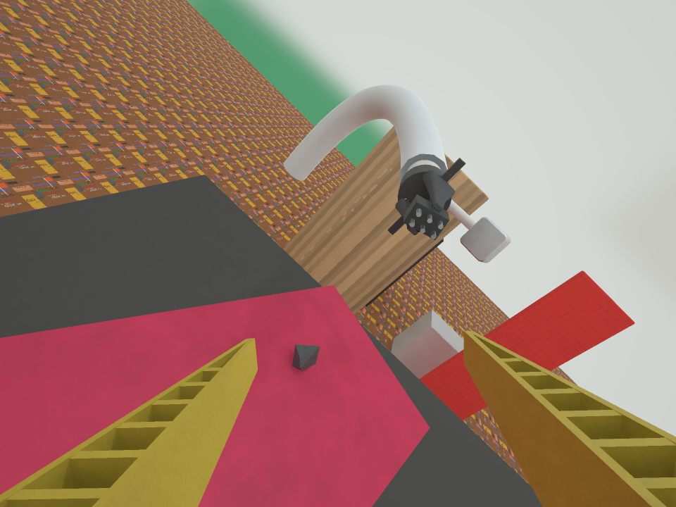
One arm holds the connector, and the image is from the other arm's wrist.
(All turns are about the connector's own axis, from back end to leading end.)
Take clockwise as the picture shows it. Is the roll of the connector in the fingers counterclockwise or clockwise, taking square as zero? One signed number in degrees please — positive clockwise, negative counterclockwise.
-12

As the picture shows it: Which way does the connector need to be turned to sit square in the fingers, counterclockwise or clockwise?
Clockwise
